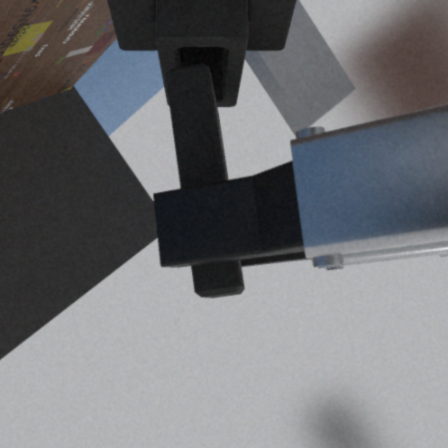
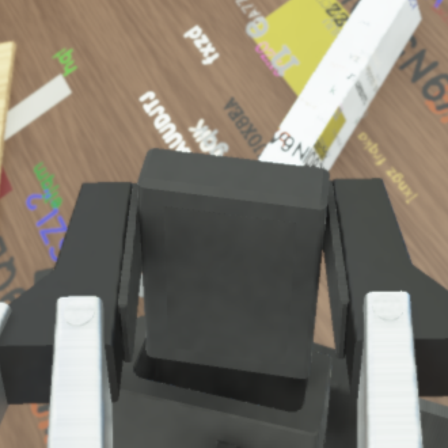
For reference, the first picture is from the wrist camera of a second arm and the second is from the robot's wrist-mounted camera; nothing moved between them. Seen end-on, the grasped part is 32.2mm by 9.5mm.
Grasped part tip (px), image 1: [194, 92]
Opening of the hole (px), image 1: [201, 78]
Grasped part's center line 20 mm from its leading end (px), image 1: [205, 173]
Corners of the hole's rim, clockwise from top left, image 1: [175, 47], [228, 47], [222, 102], [181, 102]
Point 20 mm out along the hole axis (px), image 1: [201, 159]
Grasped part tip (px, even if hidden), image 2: [230, 349]
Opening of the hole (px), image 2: [221, 370]
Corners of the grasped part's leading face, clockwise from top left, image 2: [160, 323], [306, 344], [303, 377], [152, 355]
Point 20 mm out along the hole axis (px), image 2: [223, 293]
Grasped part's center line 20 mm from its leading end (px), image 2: [231, 283]
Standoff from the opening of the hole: 3.9 mm
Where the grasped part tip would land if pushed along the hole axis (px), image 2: [229, 364]
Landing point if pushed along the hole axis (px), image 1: [194, 76]
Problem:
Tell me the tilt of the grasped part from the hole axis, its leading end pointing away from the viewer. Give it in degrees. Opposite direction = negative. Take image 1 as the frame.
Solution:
1.8
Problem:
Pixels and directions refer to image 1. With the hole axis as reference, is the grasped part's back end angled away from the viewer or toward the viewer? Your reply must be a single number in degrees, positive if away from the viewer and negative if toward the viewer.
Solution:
-1.8
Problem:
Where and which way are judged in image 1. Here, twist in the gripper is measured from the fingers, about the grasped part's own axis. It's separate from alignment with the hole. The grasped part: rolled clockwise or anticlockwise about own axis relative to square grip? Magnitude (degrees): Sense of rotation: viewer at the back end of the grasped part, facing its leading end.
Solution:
9.0 deg clockwise
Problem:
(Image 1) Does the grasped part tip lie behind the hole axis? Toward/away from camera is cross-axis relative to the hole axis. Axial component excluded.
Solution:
No
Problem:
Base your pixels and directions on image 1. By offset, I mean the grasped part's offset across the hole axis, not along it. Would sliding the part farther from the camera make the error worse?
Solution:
No
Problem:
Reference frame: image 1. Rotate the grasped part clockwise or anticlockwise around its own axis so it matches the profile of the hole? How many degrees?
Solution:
5.6 deg clockwise
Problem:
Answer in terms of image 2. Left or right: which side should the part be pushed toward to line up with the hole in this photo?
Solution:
left
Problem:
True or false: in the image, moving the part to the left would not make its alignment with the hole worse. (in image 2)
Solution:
True
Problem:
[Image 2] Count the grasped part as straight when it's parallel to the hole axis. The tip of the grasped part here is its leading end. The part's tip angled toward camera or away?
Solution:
away
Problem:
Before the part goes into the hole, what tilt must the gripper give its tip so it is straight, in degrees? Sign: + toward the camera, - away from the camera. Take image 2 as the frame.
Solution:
+8.0°
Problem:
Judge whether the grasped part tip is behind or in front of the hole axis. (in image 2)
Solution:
Behind
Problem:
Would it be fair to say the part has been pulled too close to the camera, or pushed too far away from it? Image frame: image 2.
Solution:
pushed
